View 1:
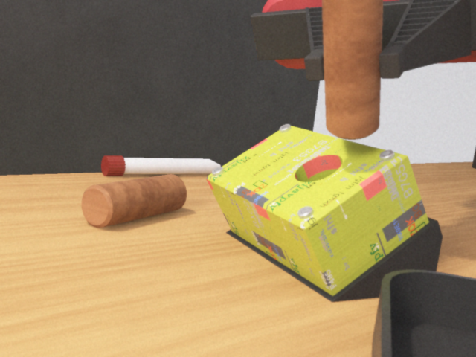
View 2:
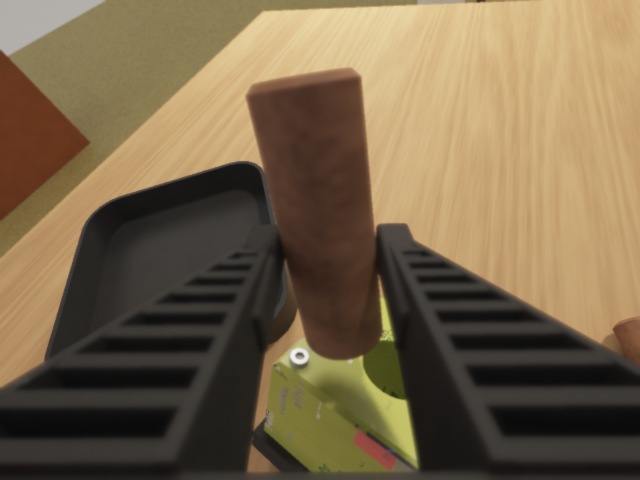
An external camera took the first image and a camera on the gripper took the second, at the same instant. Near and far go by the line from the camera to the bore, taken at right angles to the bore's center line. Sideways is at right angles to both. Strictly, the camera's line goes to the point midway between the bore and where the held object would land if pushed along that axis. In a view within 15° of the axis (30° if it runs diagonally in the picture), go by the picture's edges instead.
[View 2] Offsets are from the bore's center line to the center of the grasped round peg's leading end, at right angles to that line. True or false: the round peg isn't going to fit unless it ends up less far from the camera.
False
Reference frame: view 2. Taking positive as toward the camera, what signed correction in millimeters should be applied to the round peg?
-10 mm
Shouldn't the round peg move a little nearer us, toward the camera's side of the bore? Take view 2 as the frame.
No
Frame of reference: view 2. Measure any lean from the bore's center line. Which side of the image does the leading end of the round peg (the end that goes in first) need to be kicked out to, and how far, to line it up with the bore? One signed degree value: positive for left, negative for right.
17°
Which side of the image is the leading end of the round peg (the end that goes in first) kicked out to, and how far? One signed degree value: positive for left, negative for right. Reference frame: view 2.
-17°
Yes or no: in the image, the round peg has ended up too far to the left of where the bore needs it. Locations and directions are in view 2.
Yes
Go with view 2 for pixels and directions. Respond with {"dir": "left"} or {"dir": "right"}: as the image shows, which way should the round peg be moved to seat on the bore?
{"dir": "right"}
